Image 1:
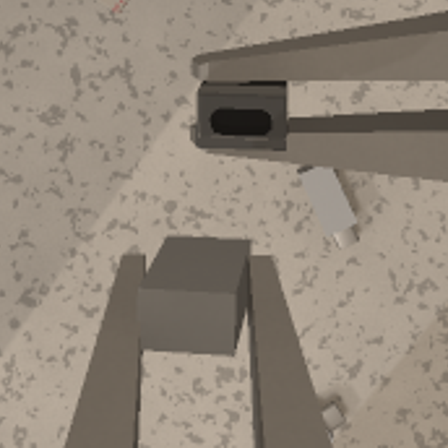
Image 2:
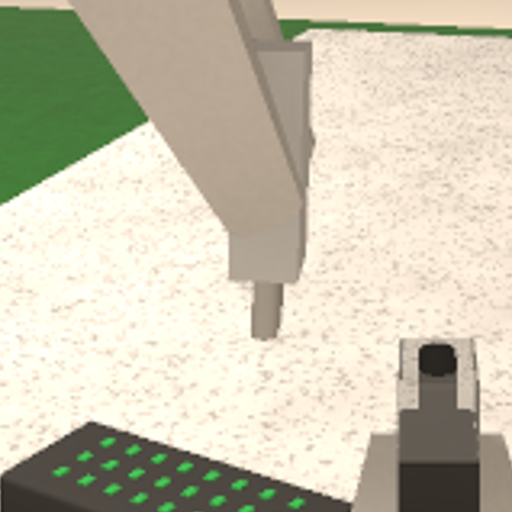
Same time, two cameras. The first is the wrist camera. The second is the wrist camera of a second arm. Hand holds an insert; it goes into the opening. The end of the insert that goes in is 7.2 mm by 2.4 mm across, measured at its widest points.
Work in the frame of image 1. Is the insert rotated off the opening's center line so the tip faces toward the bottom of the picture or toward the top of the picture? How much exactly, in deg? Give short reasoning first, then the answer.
Tip at [214, 250]
20 mm back along its center line: [193, 301]
If it were straight, that would be at [201, 307]
The difference has a component of 5.5 px toward the top of the picture
At about 9.33 px/mm, that's 5.5 / 9.33 = 0.6 mm
Its back end leans asin(0.6 / 20) = 2° that way, so its tip points toward the bottom of the picture
=> down, 2°
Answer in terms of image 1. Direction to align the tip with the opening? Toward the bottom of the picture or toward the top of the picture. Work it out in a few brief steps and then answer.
Tip at [214, 250], opening at [241, 122]
Gap along the axis ≈ 1.6 mm
Pushed straight in, it lands at [215, 246]
Its miss has a component of 124.5 px toward the bottom of the picture
Scale that way ≈ 7.87 px/mm
Offset = 124.5 / 7.87 = 15.8 mm
=> up
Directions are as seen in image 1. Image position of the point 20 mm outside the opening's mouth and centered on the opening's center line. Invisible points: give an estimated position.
[232, 158]
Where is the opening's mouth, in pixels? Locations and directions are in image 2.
[437, 359]
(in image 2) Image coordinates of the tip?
[266, 329]
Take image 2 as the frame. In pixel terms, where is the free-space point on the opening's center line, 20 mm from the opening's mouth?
[438, 140]
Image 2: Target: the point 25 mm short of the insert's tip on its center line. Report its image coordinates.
[274, 60]
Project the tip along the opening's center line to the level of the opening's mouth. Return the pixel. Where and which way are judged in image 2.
[266, 346]
